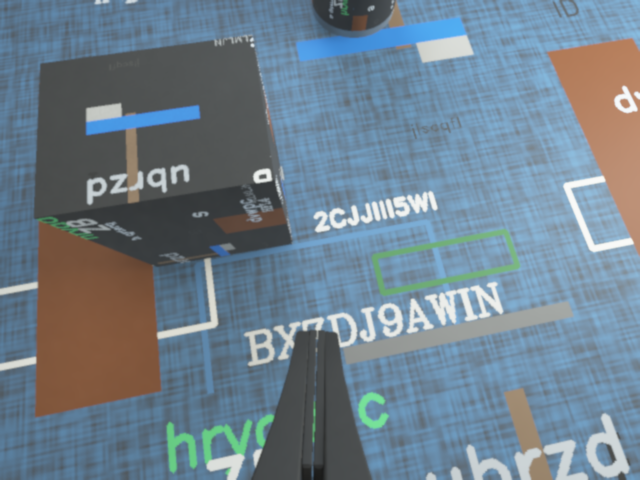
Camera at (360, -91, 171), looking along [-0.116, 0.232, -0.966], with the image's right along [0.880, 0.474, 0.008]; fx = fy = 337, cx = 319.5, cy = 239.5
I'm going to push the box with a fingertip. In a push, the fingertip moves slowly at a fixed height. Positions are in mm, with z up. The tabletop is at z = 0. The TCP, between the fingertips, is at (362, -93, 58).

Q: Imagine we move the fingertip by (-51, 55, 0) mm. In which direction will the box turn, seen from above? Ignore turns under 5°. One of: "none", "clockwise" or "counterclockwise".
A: counterclockwise
